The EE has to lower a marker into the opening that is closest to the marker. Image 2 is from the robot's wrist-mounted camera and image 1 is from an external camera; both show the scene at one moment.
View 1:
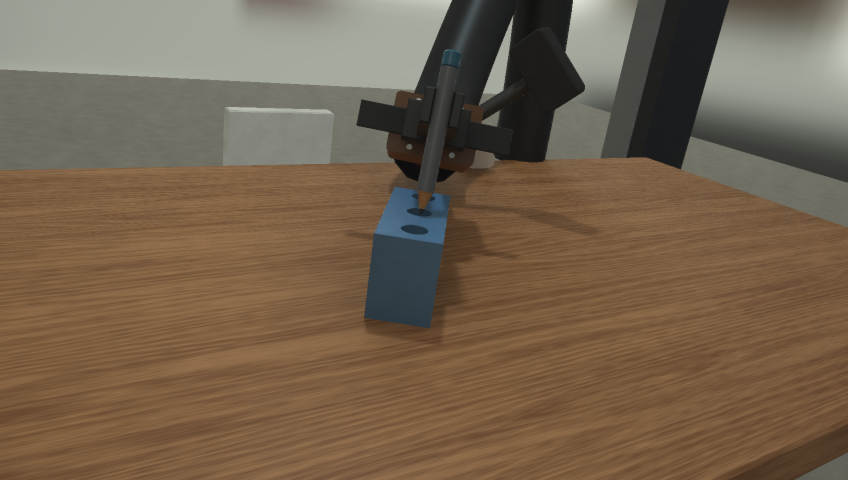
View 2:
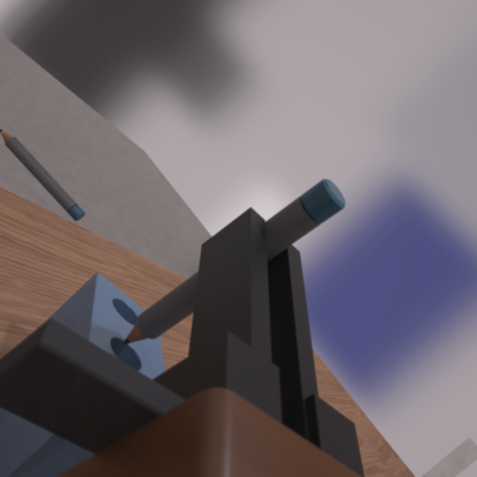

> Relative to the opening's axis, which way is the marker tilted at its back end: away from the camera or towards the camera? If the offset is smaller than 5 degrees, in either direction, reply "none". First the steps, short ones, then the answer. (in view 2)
If it were straight, the marker would be seen about 67° from end-on
It's seen about 48° from end-on
Its back end leans 67 - 48 = 19° towards the camera, so its leading end points away from the camera
=> Towards
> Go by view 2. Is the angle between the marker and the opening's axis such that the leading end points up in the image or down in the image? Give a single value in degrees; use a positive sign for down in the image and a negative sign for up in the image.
-6
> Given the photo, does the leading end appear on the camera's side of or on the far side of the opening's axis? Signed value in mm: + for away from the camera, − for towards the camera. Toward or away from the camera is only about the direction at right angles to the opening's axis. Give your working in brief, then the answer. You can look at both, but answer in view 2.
View 2: leading end at (124, 342), opening at (126, 353)
View 1: leading end at (420, 214), opening at (419, 211)
Let g be the gap along the axis, d the offset away from view 2's camera, and s the offset downward in view 2
s ≈ -3.7 mm
In view 2 it looks 2.3 mm out along the axis: 0.92 g + 0.4 d = 2.3
In view 1 it looks -1.6 mm out along the axis: 0.95 g - 0.28 d + 0.14 s = -1.6
Solving: g = 0.3 mm, d = 5.0 mm
=> 5.0
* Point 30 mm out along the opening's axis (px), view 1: (425, 168)
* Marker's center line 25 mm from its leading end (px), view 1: (428, 177)
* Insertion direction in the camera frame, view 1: [-0.13, 0.93, 0.35]
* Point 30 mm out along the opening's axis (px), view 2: (179, 304)
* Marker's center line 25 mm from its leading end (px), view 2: (165, 314)
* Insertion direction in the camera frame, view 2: [-0.73, 0.68, 0.10]
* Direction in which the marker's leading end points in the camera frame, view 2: [-0.73, 0.54, 0.42]
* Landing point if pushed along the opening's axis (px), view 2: (124, 343)
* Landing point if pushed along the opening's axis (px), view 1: (420, 215)
